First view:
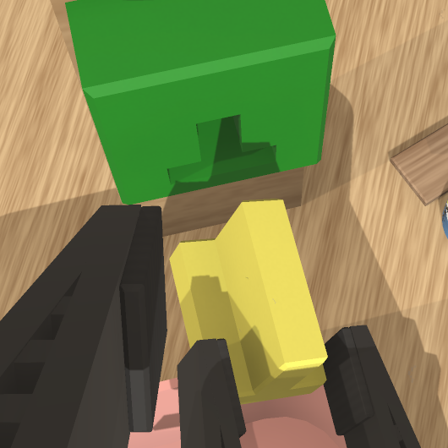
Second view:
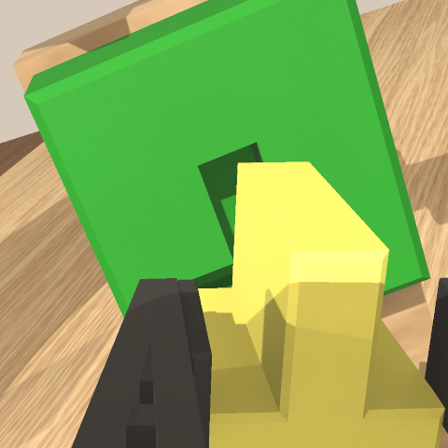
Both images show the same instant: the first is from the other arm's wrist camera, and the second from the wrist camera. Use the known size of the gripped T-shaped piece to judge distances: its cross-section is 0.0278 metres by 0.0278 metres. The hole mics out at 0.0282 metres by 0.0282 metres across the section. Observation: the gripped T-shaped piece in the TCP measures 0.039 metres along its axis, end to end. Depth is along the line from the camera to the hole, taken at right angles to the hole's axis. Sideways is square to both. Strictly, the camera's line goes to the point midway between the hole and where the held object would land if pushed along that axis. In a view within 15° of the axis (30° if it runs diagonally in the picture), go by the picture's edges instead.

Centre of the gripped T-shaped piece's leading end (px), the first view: [240, 225]
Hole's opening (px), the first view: [221, 147]
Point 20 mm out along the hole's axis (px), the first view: [239, 220]
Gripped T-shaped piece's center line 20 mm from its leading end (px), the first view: [261, 304]
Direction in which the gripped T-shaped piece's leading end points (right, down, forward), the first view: [-0.24, -0.91, 0.33]
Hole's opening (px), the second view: [253, 228]
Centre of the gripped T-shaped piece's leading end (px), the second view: [266, 253]
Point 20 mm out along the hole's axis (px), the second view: [273, 268]
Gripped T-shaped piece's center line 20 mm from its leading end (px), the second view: [294, 305]
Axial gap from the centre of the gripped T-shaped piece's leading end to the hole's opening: 23.3 mm
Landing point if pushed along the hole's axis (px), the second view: [244, 207]
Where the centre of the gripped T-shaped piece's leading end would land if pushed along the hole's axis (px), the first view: [218, 139]
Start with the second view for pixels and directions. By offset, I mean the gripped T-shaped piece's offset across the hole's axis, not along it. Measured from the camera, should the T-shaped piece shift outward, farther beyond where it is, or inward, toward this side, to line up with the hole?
Outward
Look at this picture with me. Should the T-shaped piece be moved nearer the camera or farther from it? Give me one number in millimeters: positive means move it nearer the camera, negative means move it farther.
-4.2 mm
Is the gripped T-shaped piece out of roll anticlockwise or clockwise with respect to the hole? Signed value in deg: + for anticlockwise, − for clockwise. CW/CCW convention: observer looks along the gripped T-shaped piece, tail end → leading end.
-22
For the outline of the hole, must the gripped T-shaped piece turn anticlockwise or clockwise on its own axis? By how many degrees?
Anticlockwise, 22 deg
